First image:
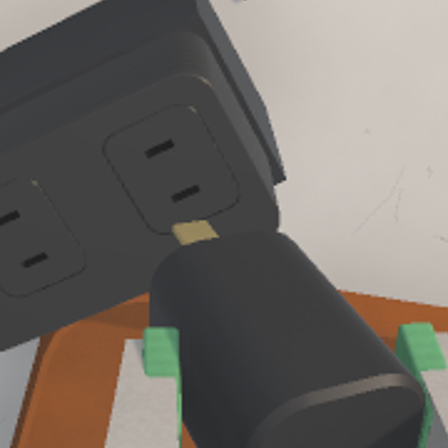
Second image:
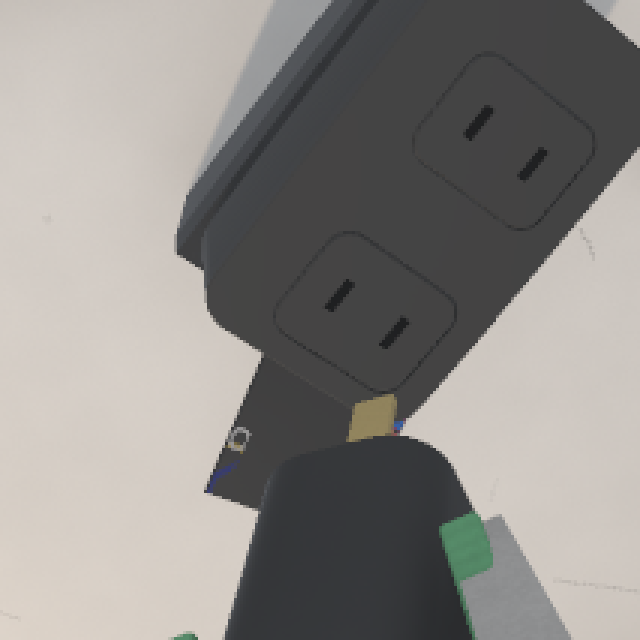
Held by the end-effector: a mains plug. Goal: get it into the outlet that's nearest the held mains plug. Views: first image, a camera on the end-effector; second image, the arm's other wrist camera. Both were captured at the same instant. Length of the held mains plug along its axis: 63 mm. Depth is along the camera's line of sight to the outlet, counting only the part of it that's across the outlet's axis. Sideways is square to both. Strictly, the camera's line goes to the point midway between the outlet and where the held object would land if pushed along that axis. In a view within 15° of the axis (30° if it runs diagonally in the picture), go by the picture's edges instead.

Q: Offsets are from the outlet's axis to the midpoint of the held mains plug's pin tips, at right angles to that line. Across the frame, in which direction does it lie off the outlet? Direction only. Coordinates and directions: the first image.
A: right

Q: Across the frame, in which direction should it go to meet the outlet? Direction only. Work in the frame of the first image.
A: left

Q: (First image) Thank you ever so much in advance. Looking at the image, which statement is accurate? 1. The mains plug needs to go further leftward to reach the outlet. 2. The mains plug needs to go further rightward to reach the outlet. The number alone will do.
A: 1

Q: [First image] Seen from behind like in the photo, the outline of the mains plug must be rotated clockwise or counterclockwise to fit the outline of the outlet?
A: counterclockwise

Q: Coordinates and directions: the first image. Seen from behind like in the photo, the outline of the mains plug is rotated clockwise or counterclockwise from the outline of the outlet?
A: clockwise

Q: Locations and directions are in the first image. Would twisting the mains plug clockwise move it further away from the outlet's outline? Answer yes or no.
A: Yes

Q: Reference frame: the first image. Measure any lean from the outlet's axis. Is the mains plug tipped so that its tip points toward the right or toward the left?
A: Its tip points toward the left.

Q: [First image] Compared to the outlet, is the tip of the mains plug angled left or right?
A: Left.

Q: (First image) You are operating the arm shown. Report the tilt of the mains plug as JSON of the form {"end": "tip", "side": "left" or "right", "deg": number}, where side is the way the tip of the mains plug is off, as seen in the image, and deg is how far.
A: {"end": "tip", "side": "left", "deg": 17}

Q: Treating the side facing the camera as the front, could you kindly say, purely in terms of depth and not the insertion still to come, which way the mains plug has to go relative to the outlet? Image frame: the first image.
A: Toward the back

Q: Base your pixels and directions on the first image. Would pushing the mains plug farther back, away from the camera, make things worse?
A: No

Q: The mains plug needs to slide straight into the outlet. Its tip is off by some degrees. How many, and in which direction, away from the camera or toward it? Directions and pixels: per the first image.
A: 2 degrees, away from the camera.

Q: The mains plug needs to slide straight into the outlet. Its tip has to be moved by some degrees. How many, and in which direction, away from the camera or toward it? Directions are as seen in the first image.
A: 2 degrees, toward the camera.

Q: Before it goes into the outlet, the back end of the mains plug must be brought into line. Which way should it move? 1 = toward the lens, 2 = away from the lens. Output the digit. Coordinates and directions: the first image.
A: 2
